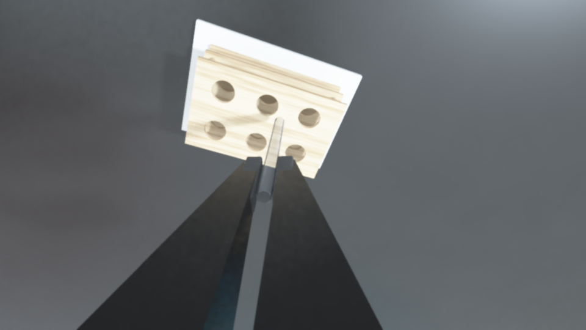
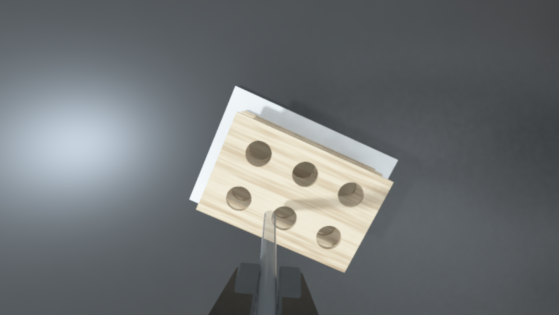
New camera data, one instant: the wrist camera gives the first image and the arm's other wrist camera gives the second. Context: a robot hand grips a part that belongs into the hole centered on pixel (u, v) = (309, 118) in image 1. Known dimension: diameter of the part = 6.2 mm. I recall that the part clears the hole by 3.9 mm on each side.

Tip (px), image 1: [279, 121]
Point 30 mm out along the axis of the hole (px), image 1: [311, 142]
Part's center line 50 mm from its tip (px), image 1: [270, 165]
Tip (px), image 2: [269, 215]
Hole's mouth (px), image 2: [238, 198]
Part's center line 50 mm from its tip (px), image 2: [267, 281]
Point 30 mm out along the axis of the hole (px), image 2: [228, 221]
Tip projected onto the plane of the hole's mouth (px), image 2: [270, 207]
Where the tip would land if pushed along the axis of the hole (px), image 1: [280, 113]
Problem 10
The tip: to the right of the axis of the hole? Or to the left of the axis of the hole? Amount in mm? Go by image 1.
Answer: Left, 17.8 mm
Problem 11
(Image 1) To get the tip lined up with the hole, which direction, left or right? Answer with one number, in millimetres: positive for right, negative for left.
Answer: 17.8
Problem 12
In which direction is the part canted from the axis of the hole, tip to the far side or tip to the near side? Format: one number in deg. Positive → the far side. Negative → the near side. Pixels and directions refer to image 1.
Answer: 3.1
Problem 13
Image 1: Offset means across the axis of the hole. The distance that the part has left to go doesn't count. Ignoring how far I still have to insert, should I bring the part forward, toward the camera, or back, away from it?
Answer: I should bring it back.
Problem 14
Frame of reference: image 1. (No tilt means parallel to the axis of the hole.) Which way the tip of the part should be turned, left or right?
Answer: It should be turned to the left.
